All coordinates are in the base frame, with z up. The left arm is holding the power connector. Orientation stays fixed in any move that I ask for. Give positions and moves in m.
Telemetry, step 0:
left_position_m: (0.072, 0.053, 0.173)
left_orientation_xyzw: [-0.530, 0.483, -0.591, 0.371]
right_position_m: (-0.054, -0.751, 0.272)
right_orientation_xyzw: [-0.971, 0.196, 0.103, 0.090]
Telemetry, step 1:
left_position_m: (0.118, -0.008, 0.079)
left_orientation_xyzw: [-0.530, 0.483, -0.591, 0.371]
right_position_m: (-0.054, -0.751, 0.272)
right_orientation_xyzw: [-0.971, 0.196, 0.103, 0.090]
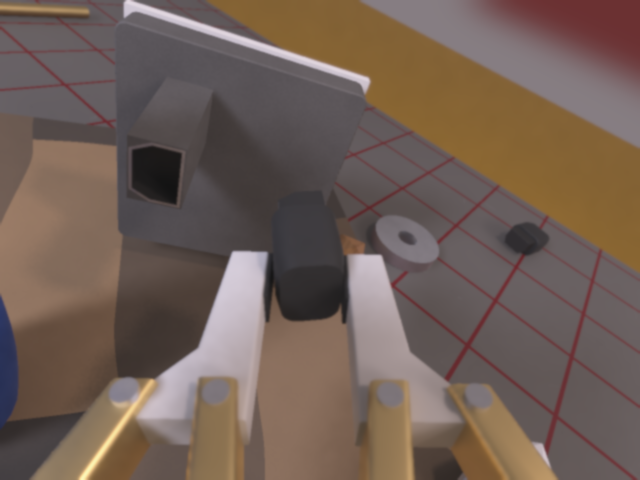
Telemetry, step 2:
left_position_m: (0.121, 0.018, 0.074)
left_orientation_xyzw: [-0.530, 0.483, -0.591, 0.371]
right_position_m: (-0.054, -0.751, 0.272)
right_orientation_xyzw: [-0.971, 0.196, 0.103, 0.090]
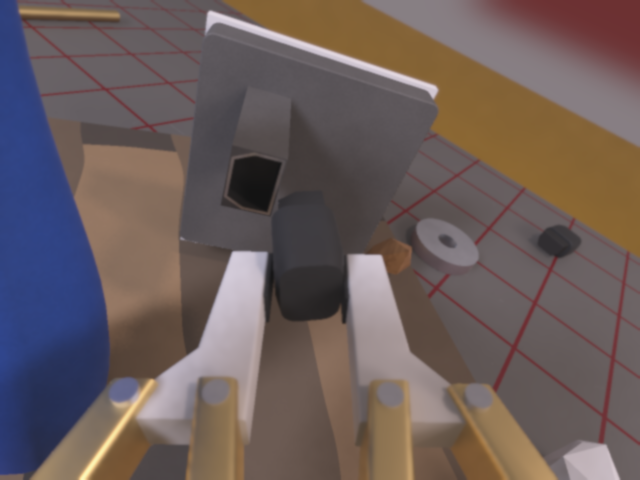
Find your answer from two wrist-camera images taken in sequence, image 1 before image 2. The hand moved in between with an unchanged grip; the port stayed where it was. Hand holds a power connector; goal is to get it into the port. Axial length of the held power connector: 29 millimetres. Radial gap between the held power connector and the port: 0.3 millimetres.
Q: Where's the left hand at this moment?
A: (0.121, 0.018, 0.074)

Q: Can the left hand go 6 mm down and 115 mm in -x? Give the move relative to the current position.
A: (-0.115, 0.000, -0.006)
